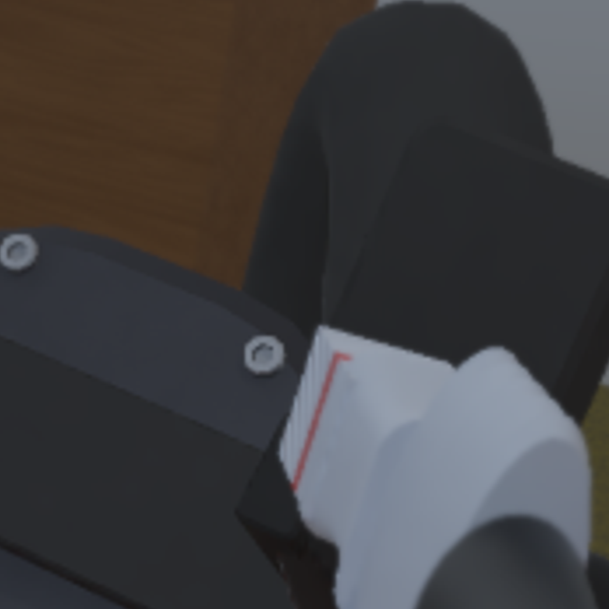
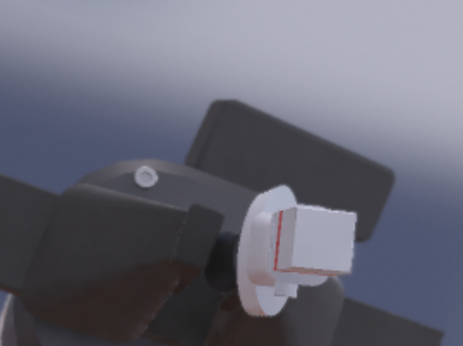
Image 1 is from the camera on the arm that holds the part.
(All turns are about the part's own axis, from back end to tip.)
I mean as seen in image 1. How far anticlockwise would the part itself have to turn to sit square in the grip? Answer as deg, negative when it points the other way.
+15
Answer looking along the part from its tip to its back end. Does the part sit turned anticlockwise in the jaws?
Yes
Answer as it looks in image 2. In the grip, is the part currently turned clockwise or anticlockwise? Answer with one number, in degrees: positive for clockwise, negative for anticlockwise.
-15
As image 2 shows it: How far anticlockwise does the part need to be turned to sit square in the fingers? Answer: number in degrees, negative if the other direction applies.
-15
